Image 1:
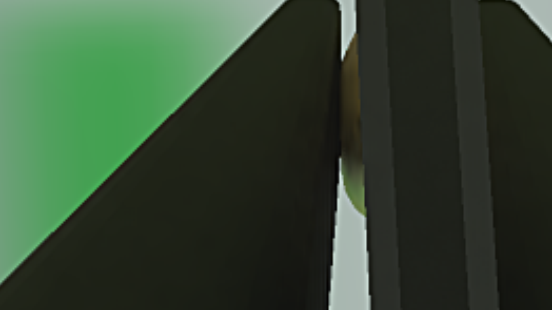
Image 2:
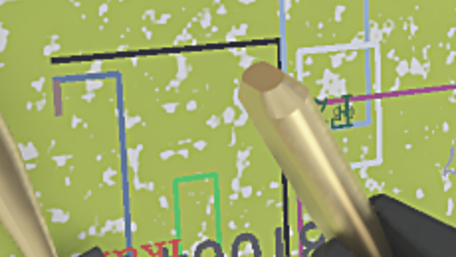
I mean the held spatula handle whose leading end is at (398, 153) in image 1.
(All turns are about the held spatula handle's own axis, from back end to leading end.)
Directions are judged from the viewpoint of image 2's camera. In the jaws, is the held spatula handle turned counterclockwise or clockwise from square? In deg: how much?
5° clockwise

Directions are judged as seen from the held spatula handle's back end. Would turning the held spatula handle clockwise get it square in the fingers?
Yes

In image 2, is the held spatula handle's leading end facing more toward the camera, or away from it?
Toward
